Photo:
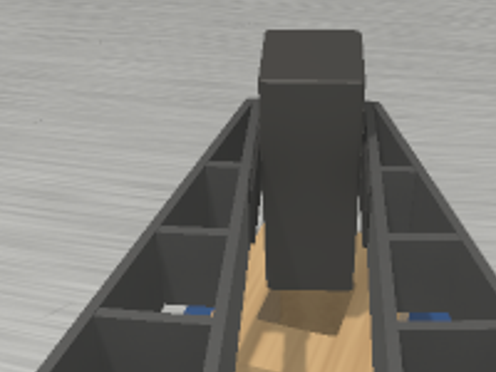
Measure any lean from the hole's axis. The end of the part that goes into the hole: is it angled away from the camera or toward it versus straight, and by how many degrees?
Away from the camera, 5°

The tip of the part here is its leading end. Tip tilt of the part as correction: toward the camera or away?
As correction, the tip should be tilted 5° toward the camera.

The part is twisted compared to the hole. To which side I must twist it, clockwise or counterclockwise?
Clockwise

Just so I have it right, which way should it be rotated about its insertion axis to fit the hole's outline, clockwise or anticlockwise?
Clockwise

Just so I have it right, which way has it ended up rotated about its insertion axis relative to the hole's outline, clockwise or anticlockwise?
Anticlockwise
